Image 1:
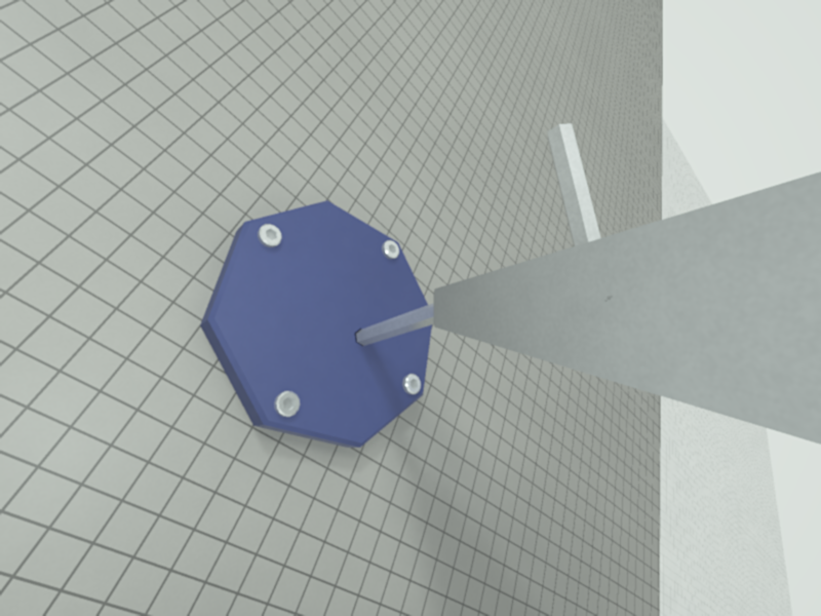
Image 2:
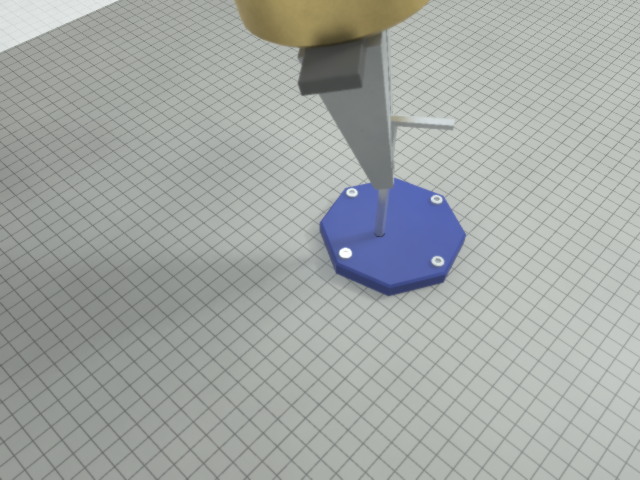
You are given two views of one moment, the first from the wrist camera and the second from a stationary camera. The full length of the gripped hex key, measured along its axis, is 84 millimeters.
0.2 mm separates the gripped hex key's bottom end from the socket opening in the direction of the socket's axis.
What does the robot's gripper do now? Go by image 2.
It's lined up and straight, so push it straight in.
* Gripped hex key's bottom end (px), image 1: [362, 337]
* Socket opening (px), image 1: [361, 337]
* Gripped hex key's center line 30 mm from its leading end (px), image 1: [420, 317]
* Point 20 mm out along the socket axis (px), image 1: [398, 324]
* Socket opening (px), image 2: [379, 233]
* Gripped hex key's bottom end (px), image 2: [379, 233]
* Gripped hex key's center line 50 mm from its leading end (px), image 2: [386, 169]
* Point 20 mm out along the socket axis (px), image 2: [382, 209]
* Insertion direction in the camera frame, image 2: [-0.01, 0.63, 0.77]
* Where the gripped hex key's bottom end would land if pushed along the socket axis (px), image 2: [379, 233]
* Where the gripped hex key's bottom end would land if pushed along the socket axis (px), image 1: [362, 337]
